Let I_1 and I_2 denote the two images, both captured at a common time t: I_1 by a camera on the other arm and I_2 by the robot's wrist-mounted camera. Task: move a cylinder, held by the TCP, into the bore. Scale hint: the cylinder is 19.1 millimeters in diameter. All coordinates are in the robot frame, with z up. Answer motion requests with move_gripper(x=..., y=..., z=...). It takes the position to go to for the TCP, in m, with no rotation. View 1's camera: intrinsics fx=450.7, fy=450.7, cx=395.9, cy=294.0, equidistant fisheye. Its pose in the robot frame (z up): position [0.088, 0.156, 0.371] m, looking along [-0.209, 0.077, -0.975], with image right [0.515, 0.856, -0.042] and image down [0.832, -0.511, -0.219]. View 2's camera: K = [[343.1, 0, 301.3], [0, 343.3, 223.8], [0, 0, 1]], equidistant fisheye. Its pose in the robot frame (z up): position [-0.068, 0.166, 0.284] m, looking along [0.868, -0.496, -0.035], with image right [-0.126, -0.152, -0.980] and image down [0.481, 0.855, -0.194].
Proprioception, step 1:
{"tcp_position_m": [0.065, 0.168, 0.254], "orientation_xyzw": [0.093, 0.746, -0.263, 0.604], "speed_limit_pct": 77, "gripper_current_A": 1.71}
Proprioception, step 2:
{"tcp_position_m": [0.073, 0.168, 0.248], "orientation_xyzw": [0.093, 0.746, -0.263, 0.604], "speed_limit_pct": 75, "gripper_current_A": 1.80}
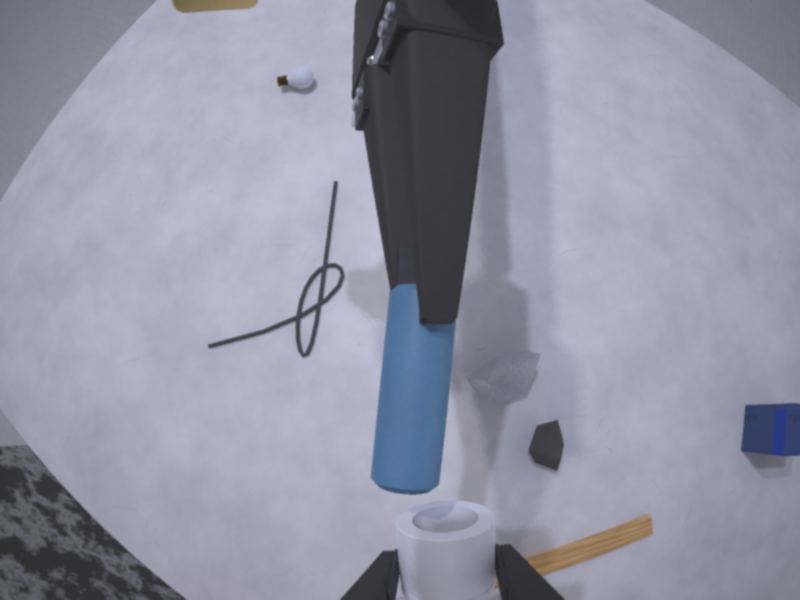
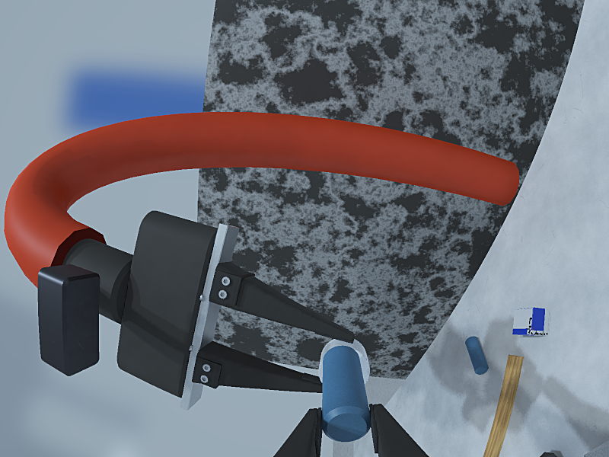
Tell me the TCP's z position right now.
0.248 m
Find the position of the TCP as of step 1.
[0.065, 0.168, 0.254]
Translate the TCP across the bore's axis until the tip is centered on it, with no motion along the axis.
move_gripper(x=0.078, y=0.178, z=0.244)
